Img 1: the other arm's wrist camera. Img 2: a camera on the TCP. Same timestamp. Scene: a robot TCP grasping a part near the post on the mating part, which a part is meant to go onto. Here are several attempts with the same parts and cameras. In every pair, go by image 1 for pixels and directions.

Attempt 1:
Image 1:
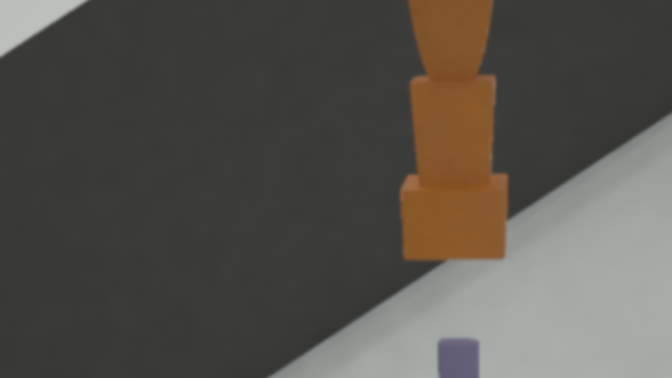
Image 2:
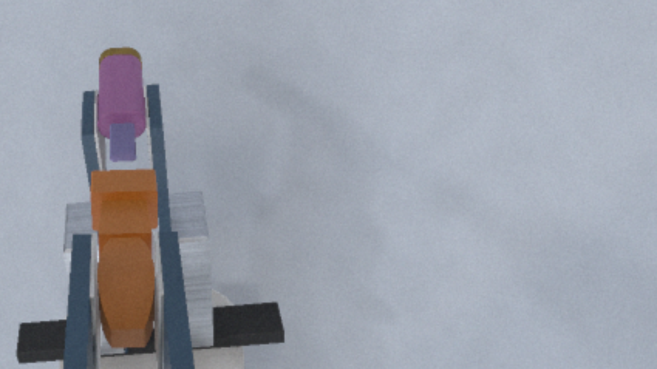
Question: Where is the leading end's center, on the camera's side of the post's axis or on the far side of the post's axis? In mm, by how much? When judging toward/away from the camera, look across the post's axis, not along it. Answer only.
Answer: 0.0 mm
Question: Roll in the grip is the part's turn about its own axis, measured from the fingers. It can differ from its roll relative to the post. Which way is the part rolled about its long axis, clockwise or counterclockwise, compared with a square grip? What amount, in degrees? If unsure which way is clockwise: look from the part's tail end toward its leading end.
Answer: 0 degrees
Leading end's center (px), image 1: (456, 250)

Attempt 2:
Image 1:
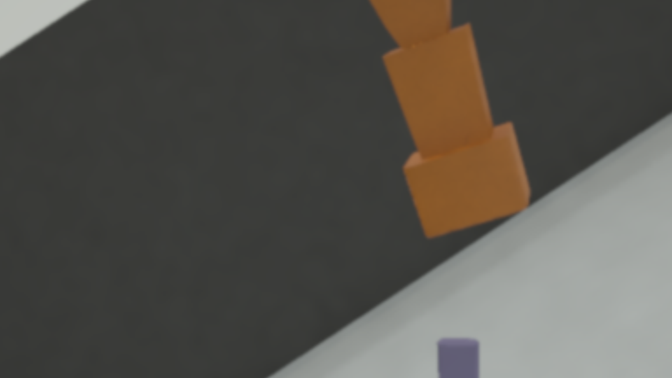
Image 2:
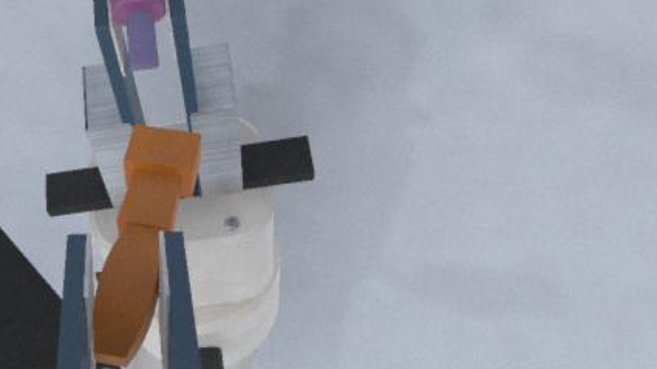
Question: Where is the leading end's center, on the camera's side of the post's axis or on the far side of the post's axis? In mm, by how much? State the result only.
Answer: Camera's side, 3.0 mm
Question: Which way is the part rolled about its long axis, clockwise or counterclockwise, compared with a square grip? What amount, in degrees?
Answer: Counterclockwise, 3 degrees
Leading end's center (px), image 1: (479, 214)

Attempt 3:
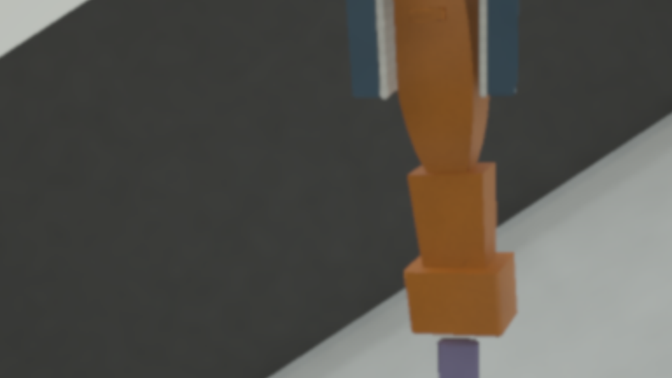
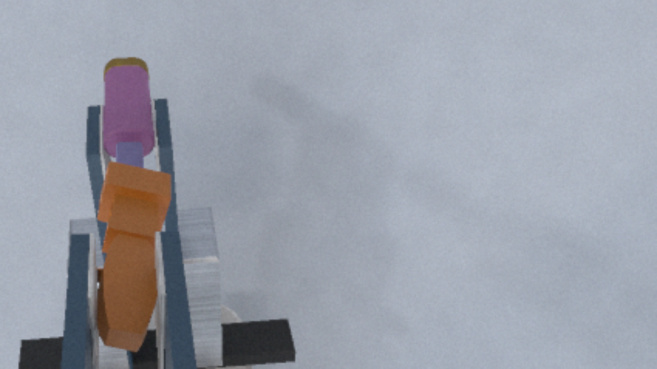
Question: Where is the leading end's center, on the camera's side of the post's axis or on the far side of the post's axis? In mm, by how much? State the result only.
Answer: Far side, 0.5 mm
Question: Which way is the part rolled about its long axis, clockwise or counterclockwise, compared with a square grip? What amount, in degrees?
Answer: Clockwise, 14 degrees
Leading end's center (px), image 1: (465, 323)

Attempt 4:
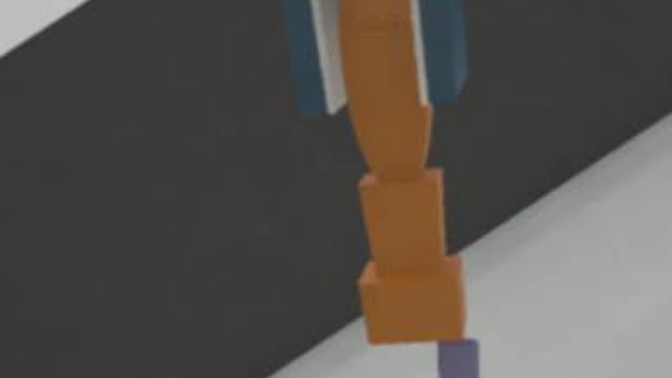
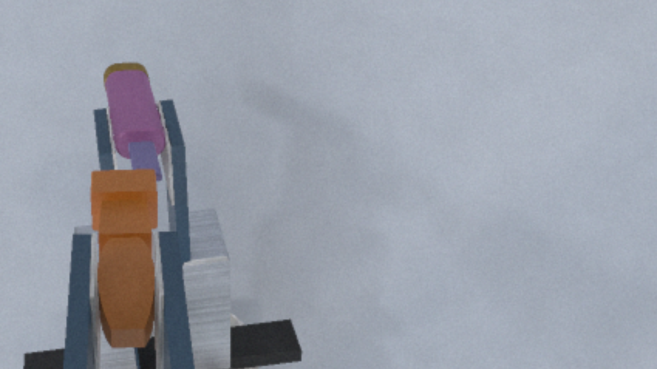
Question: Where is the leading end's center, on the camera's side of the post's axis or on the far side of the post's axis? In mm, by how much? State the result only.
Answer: Camera's side, 0.3 mm
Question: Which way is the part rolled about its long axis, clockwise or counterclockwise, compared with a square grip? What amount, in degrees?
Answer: 0 degrees
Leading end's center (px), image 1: (418, 330)

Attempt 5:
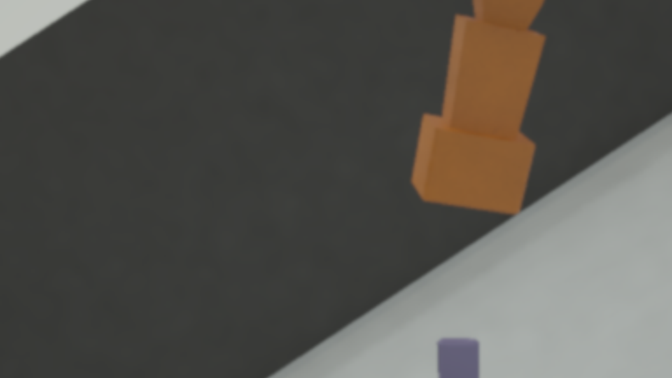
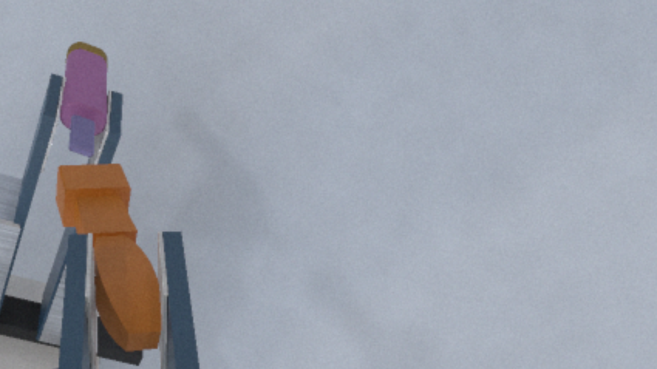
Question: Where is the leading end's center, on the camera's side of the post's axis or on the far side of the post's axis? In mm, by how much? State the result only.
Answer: Far side, 3.6 mm
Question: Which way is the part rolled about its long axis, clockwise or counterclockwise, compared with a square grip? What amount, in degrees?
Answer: Clockwise, 8 degrees
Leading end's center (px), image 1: (464, 198)
